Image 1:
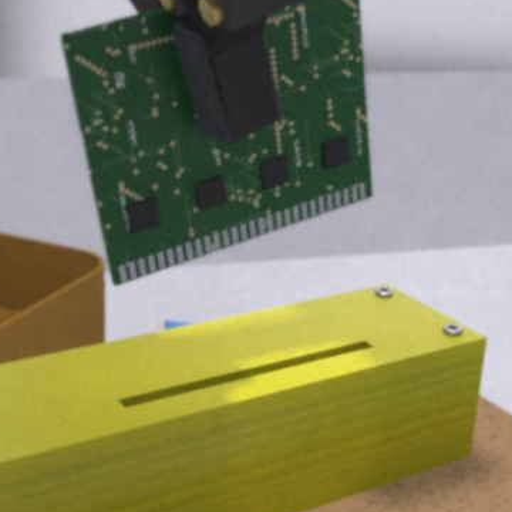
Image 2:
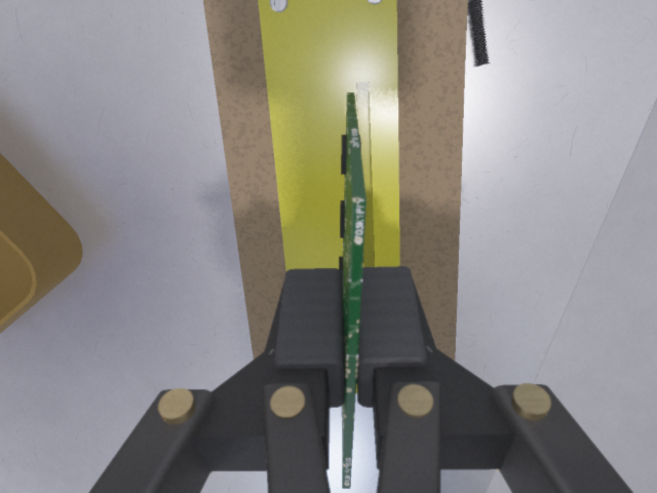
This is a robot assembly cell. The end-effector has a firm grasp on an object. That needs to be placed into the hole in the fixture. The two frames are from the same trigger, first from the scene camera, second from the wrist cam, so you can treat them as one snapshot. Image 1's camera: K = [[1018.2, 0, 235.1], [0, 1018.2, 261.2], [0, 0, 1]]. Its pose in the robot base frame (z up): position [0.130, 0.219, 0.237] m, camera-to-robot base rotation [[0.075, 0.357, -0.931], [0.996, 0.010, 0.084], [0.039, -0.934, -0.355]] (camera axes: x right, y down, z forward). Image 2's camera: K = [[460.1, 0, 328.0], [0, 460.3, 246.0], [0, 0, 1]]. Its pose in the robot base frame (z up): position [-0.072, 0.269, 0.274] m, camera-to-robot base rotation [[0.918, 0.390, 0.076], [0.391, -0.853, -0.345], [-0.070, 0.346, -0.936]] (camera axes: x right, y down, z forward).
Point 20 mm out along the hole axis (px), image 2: x=367, y=209
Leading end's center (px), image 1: x=248, y=238

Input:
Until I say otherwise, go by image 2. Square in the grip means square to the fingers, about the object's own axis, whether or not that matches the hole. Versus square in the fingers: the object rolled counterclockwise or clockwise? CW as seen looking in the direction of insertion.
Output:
Clockwise

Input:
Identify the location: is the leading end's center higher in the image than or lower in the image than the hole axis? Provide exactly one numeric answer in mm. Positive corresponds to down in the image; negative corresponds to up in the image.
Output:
0
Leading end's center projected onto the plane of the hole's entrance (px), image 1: x=242, y=361
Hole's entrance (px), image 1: x=254, y=371
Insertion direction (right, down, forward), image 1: [-0.04, 0.93, 0.35]

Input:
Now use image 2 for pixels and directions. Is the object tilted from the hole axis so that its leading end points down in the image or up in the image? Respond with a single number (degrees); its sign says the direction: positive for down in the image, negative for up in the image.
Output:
-12

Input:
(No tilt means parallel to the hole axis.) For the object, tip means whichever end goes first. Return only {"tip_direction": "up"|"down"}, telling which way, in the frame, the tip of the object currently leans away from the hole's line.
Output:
{"tip_direction": "up"}

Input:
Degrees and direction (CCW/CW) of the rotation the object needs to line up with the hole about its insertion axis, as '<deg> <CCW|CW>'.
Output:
5 CCW

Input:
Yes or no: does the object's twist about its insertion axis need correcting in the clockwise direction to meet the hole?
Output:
No
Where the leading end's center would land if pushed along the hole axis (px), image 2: x=349, y=191
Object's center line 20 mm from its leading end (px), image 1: x=236, y=146
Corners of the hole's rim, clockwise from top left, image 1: x=117, y=399, x=364, y=340, x=374, y=346, x=125, y=407
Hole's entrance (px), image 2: x=366, y=191
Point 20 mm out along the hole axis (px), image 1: x=258, y=281

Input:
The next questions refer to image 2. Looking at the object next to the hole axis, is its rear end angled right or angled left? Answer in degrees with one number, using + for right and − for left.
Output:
+3

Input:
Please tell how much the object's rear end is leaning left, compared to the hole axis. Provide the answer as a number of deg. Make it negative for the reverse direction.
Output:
-3
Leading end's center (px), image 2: x=346, y=218

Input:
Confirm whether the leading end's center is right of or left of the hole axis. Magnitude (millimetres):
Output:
Left, 5 mm

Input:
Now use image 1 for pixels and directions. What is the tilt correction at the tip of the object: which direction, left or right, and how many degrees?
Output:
Left, 9°
